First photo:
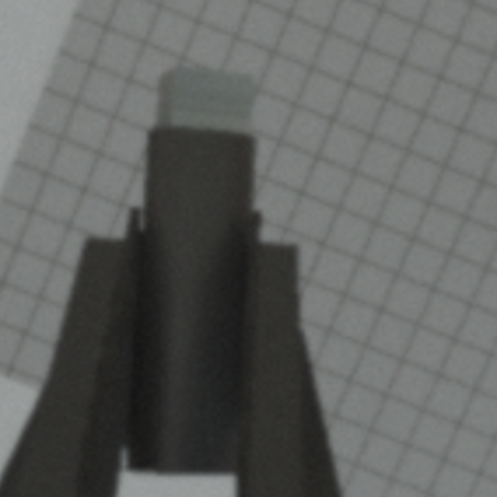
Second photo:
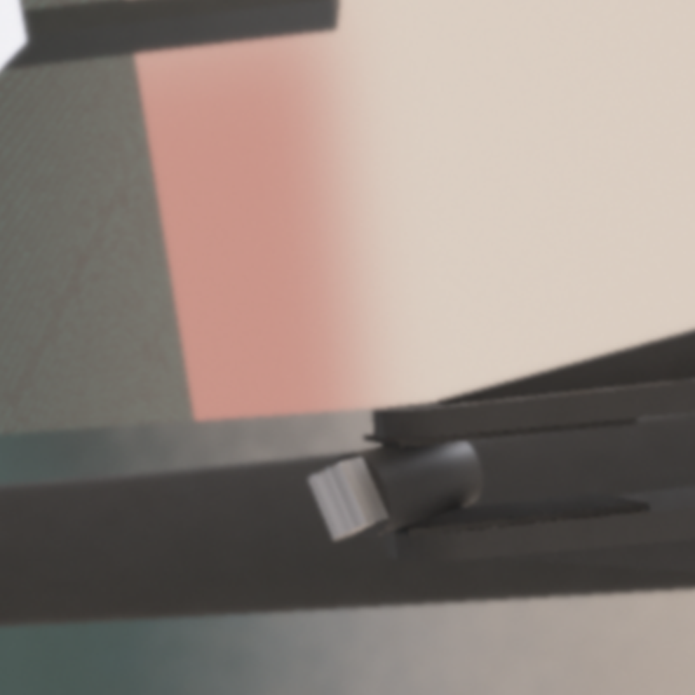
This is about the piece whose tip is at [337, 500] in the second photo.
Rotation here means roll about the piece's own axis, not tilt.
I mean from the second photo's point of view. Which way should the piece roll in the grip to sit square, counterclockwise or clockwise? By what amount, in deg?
Clockwise, 21.0°
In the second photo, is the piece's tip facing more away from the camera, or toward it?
Toward
